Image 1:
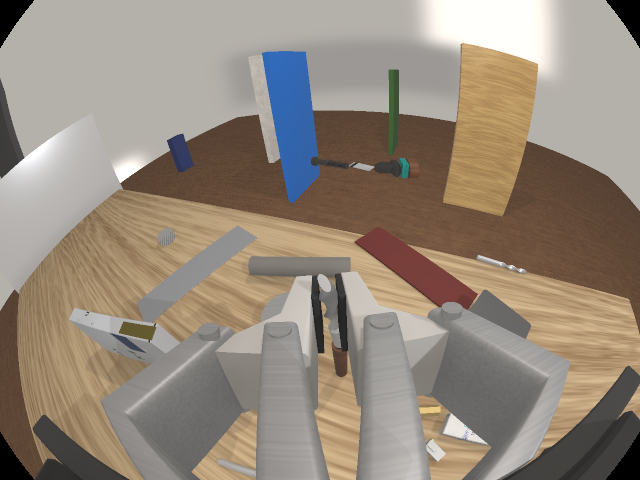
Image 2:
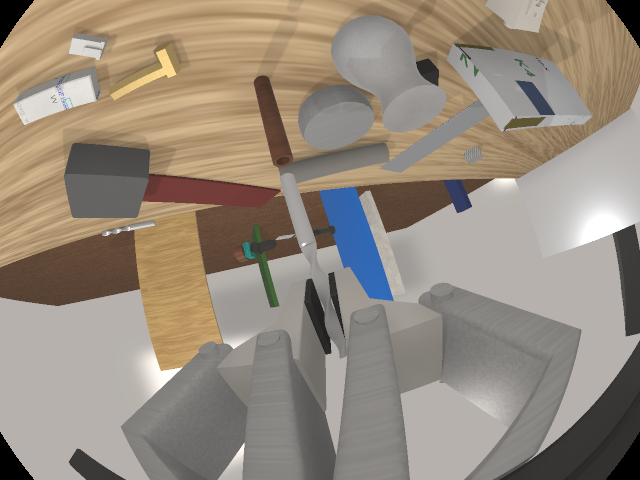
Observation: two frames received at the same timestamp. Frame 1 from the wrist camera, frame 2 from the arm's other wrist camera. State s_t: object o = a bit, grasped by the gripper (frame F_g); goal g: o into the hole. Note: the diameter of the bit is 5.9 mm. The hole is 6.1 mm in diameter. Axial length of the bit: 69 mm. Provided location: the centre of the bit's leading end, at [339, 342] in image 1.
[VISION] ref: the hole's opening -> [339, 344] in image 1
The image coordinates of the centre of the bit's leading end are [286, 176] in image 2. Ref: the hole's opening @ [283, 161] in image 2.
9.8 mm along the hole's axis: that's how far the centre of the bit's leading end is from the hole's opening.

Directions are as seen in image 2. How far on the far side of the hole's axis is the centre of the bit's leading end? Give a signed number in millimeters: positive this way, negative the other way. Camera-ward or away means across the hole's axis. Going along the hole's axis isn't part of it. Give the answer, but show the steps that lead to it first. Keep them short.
Image 2: leading end at [286, 176], hole at [283, 161]
Image 1: leading end at [339, 342], hole at [339, 344]
Let g be the gap along the axis, d the offset away from image 2's camera, and s the offset to the right in image 2
s ≈ -0.4 mm
In image 2 it looks 6.6 mm out along the axis: 0.84 g + 0.54 d = 6.6
In image 1 it looks 0.8 mm out along the axis: 0.38 g + 0.92 d + 0.1 s = 0.8
Solving: g = 9.9 mm, d = -3.2 mm
Final answer: -3.2
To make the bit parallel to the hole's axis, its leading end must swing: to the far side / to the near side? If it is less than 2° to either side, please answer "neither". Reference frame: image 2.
near side
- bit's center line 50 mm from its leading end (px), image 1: [330, 309]
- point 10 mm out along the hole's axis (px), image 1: [339, 337]
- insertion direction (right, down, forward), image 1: [0.10, 0.74, 0.66]
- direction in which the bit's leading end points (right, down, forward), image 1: [0.13, 0.61, 0.78]
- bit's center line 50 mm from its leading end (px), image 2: [326, 299]
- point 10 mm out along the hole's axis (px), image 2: [288, 180]
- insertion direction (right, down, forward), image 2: [-0.29, -0.94, 0.19]
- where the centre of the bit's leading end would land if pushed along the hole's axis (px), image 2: [281, 157]
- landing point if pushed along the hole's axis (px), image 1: [340, 349]
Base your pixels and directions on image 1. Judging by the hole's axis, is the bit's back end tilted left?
yes
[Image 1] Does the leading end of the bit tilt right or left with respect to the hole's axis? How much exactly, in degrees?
right, 2°
